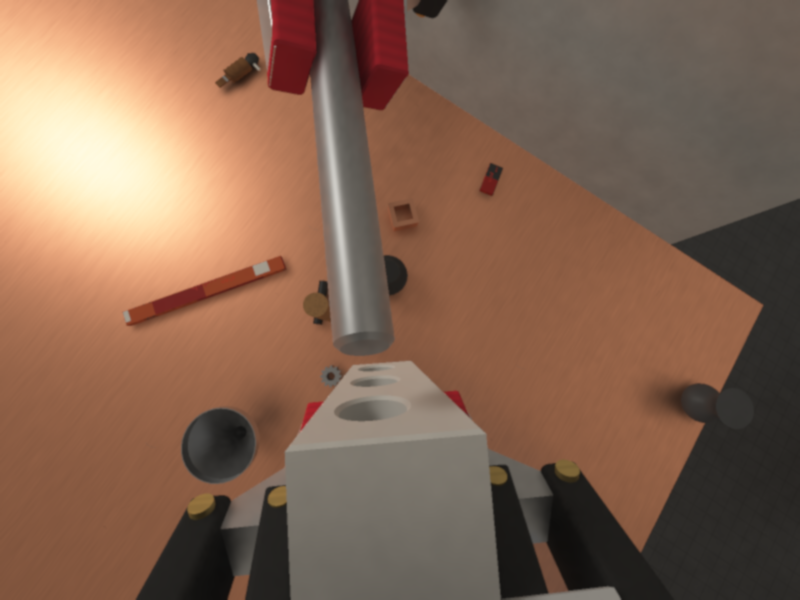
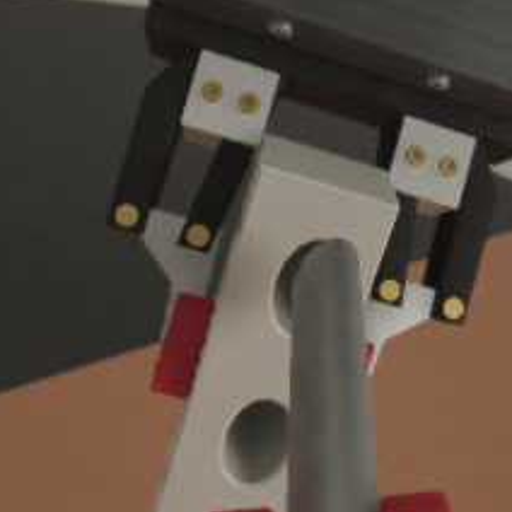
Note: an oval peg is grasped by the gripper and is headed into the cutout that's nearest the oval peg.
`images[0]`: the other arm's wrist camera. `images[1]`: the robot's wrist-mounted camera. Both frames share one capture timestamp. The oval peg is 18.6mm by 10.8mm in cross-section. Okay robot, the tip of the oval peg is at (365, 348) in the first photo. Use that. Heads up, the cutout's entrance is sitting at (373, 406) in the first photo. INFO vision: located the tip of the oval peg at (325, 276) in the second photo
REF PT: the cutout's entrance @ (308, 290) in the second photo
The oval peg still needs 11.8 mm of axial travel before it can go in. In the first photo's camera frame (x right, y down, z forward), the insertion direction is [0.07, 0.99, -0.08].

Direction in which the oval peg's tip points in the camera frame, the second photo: [-0.07, -0.55, 0.83]
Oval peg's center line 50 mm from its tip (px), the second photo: (331, 492)
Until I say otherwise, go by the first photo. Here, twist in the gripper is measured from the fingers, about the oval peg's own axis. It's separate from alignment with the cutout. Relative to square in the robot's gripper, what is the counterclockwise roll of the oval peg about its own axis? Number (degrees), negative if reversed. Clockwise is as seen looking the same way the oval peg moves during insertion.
-23
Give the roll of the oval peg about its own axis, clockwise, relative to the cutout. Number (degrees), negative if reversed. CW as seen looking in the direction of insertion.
3
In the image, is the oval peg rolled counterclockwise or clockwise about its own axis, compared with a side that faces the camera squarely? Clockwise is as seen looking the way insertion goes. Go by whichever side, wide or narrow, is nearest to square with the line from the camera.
Clockwise
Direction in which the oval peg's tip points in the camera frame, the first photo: [0.14, 0.95, -0.29]
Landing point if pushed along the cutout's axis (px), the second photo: (323, 253)
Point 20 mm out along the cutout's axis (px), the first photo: (366, 305)
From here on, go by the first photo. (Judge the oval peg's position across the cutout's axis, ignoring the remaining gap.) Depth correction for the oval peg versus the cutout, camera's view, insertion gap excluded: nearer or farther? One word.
farther
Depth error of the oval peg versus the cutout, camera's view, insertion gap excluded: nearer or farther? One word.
nearer
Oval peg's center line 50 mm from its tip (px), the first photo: (340, 122)
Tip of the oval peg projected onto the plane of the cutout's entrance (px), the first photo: (369, 416)
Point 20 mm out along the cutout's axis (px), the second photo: (309, 335)
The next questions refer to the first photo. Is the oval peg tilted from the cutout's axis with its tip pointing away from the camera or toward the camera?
Toward
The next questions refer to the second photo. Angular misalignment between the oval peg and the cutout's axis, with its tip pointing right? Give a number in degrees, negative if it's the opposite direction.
1
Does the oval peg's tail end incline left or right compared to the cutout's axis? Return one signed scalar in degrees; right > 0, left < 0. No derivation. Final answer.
-1
